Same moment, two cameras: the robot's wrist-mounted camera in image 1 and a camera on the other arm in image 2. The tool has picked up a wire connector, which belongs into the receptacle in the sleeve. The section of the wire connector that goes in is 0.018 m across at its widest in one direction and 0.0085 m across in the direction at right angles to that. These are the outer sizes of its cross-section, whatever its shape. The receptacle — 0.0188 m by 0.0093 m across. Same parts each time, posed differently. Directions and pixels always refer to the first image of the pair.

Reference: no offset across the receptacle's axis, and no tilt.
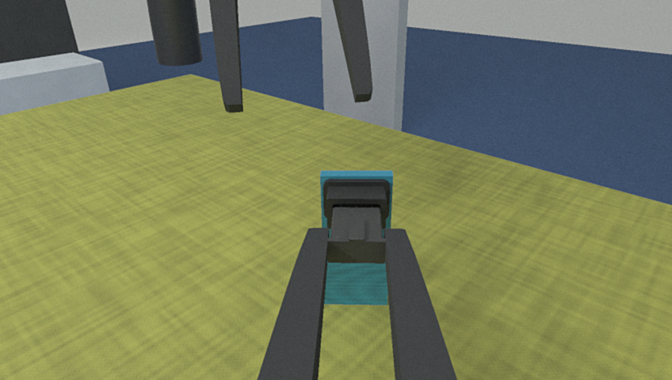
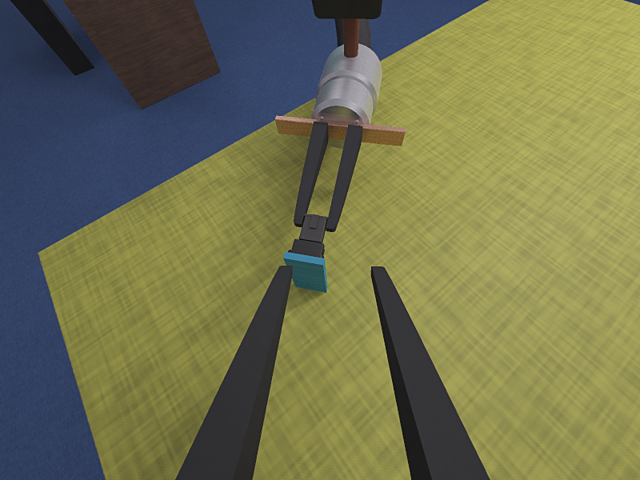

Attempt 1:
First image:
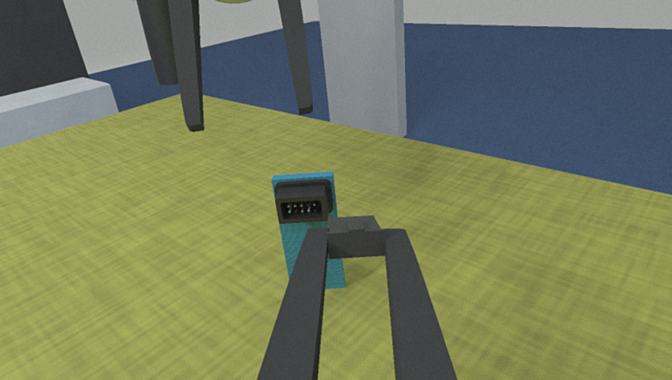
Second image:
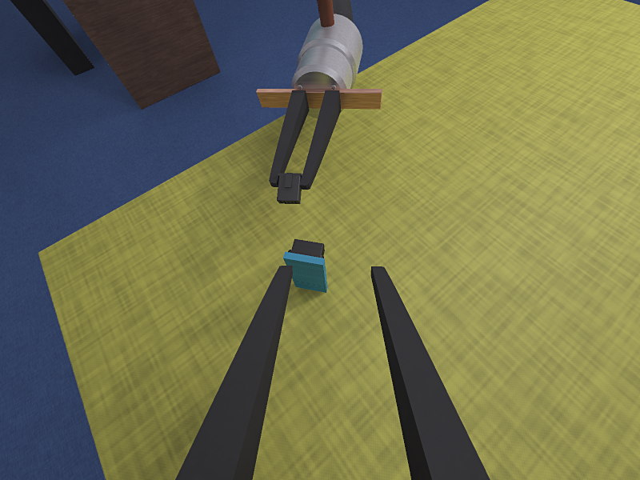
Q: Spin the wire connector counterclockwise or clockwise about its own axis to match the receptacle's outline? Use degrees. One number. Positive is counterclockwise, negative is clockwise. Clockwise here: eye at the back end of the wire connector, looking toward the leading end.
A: 3
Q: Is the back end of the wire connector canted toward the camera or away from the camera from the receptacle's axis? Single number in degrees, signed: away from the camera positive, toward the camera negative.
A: -18
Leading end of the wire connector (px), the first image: (351,226)
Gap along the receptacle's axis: 30.6 mm

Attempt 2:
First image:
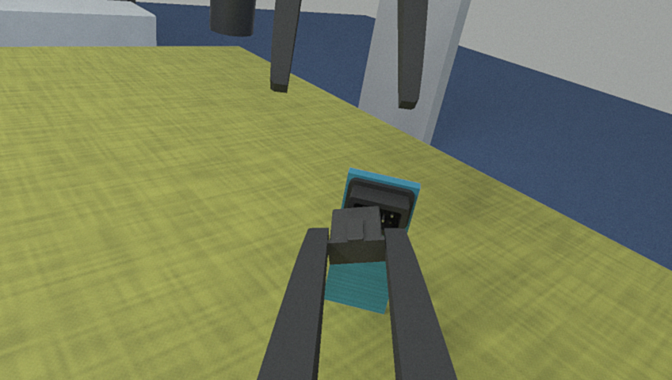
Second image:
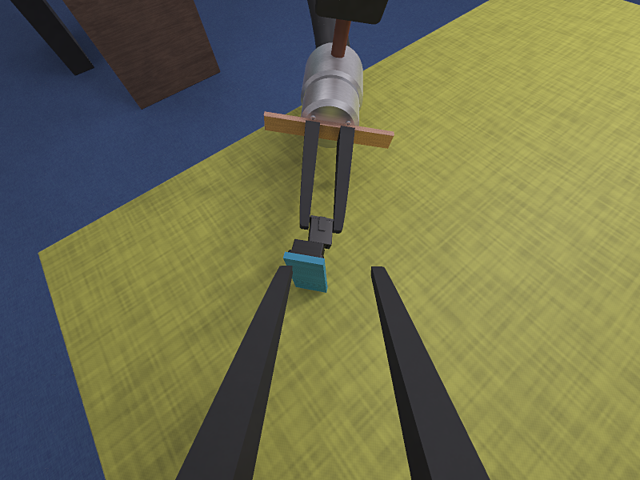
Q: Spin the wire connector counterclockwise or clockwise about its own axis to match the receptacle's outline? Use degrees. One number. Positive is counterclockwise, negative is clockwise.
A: -15
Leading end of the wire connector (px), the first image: (356,216)
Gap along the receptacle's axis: 1.4 mm

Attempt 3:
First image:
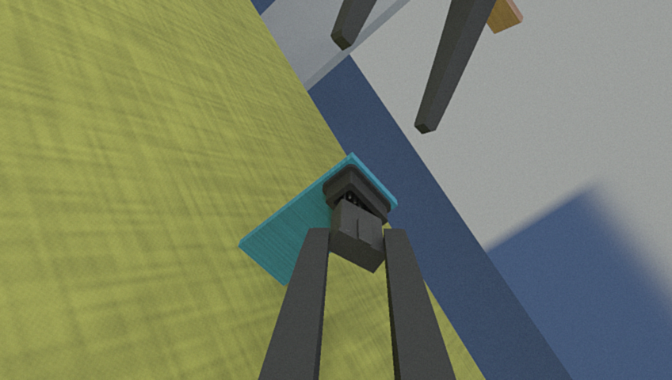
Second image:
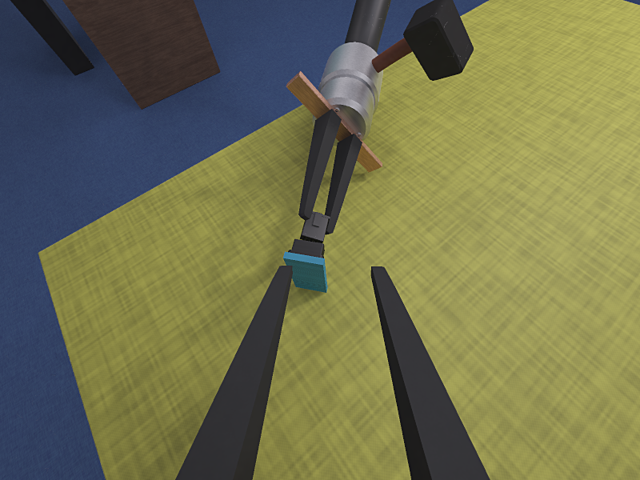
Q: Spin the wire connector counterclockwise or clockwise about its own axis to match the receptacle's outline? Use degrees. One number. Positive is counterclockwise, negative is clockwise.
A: -18
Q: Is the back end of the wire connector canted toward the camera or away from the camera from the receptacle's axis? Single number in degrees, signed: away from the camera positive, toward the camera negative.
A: 0
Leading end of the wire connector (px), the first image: (356,216)
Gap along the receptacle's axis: 4.3 mm

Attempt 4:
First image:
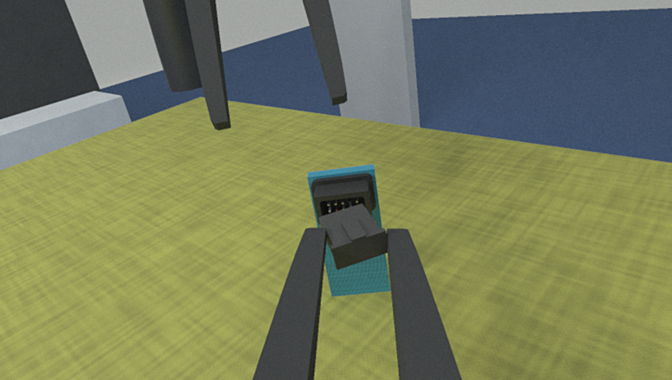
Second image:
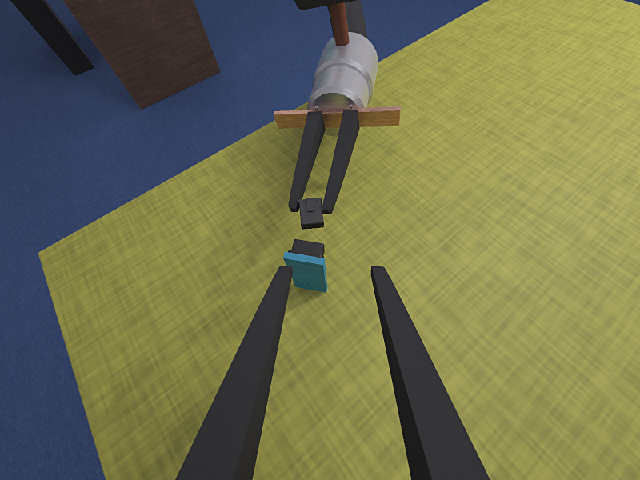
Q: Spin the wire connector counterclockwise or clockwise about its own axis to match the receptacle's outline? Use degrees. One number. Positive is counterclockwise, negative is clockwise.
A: -3
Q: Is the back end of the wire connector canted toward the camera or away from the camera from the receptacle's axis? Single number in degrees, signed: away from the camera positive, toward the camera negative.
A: -4
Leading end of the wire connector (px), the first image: (342,219)
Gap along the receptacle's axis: 15.0 mm
